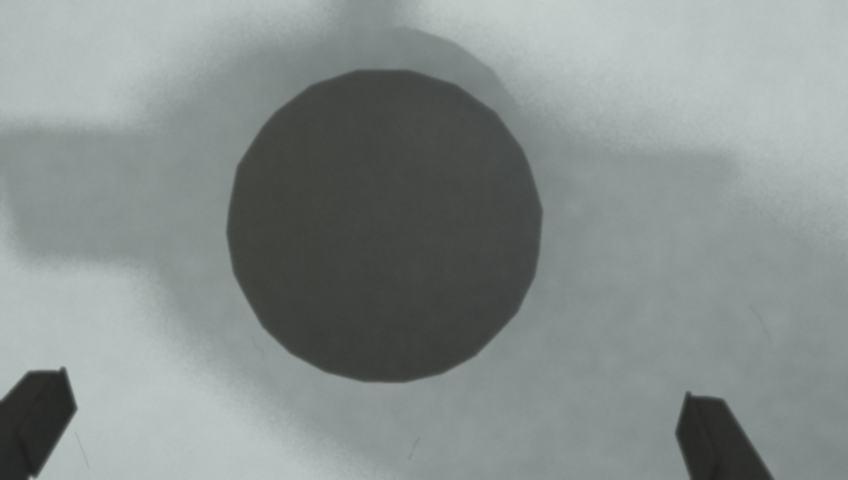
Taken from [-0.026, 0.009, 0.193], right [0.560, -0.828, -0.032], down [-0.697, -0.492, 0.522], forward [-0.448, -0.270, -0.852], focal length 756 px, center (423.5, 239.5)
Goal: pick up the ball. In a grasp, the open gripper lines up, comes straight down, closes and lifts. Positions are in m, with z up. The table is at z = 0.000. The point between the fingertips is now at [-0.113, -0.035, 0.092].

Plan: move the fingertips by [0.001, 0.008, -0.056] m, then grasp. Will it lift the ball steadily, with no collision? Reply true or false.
true

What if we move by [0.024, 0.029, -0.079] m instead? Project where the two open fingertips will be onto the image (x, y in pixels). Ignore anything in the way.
[129, 55] and [578, 69]
